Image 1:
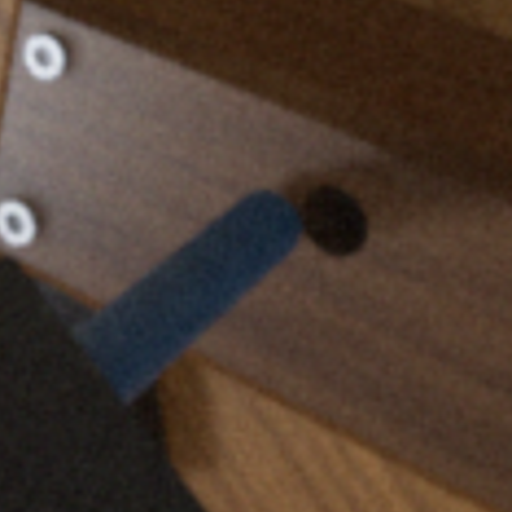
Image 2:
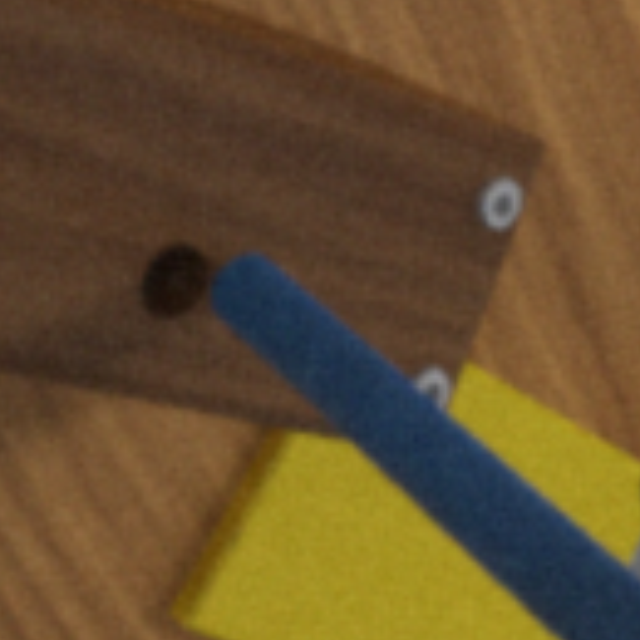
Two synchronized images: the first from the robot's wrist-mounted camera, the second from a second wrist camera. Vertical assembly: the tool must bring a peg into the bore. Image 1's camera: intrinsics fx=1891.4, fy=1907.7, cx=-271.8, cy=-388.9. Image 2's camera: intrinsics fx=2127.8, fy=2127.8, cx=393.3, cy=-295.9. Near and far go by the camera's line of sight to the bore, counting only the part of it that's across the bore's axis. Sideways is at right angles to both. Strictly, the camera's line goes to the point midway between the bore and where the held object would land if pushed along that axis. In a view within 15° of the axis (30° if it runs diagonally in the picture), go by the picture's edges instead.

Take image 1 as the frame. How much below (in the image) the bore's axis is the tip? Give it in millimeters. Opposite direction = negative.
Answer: -2.4
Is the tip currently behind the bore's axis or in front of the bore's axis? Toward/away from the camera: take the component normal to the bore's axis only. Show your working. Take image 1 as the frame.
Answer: Image 1: tip at [270, 221], bore at [333, 221]
Image 2: tip at [240, 285], bore at [174, 282]
Let g be the gap along the axis, d the offset away from image 1's camera, and s the offset downward in image 1
s ≈ -2.4 mm
In image 1 it looks 4.0 mm out along the axis: 0.5 g + 0.86 d + 0.01 s = 4.0
In image 2 it looks -2.3 mm across the axis (down is positive): -0.92 d - 0.39 s = -2.3
Solving: g = 2.0 mm, d = 3.5 mm
=> Behind
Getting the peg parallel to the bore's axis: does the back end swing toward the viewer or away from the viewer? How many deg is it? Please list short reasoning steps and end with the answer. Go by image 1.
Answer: Tip at [270, 221]
30 mm back along its center line: [122, 348]
If it were straight, that would be at [67, 350]
The difference has a component of 45.7 px toward the viewer
At about 12.18 px/mm, that's 45.7 / 12.18 = 3.8 mm
Its back end leans asin(3.8 / 30) = 7° that way, so its tip points away from the viewer
=> 7° away
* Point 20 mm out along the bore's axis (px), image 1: [211, 303]
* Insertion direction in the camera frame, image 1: [0.66, -0.04, 0.75]
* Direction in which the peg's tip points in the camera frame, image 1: [0.56, 0.00, 0.83]
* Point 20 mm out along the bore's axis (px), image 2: [344, 396]
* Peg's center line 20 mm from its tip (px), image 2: [380, 411]
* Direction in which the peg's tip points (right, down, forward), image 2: [-0.49, -0.16, 0.86]
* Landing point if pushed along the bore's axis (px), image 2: [225, 275]
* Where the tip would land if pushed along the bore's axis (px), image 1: [281, 214]
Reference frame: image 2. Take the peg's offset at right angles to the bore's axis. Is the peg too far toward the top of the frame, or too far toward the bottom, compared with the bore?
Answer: Too far toward the top
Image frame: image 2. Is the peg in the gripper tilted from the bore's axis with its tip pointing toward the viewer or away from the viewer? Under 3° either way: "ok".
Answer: Away
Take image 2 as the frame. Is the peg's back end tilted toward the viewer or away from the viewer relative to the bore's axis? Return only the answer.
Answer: Toward
